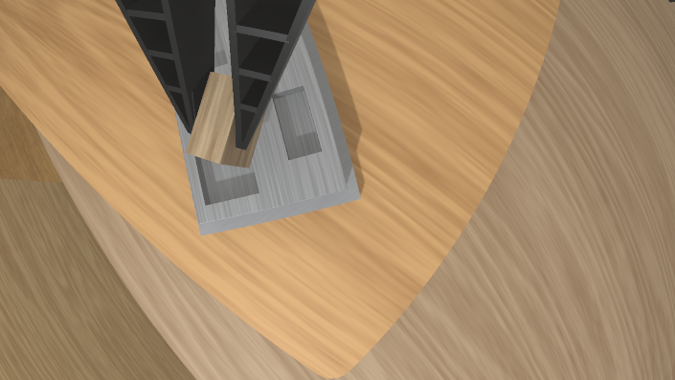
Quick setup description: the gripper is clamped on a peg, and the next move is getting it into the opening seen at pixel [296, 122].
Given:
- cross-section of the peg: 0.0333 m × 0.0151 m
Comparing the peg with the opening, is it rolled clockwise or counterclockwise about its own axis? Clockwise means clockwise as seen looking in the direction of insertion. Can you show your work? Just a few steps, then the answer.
Across its leading end, its midline runs from (234, 163) to (254, 97)
Matched to the opening, that would run from (252, 163) to (236, 97)
So it's rolled about 31° clockwise
So: clockwise
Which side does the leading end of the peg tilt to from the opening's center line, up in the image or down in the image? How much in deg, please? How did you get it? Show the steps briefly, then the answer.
Leading end at (244, 130)
30 mm back along its center line: (221, 119)
If it were straight, that would be at (228, 117)
The difference has a component of 1.2 px down in the image
At about 2.47 px/mm, that's 1.2 / 2.47 = 0.5 mm
Its tail end leans asin(0.5 / 30) = 1° that way, so its leading end points up in the image
So: up, 1°
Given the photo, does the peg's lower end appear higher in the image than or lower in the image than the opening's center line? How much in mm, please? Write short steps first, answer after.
Leading end at (244, 130), opening at (296, 122)
Gap along the axis ≈ 17.2 mm
Pushed straight in, it lands at (251, 135)
Its miss has a component of 11.3 px down in the image
Scale that way ≈ 1.89 px/mm
Offset = 11.3 / 1.89 = 6.0 mm
So: lower, 6.0 mm
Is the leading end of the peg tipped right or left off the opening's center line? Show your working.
Leading end at (244, 130)
30 mm back along its center line: (221, 119)
If it were straight, that would be at (228, 117)
The difference has a component of 7.0 px left
At about 2.44 px/mm, that's 7.0 / 2.44 = 2.9 mm
Its tail end leans asin(2.9 / 30) = 6° that way, so its leading end points right
So: right
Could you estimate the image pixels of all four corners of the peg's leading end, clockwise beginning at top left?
(240, 93), (269, 100), (249, 168), (220, 159)
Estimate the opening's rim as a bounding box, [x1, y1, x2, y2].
[271, 85, 322, 160]
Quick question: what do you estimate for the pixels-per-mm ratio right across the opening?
1.9
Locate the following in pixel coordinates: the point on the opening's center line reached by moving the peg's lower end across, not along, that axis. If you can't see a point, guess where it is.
(293, 115)
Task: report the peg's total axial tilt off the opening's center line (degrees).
6°
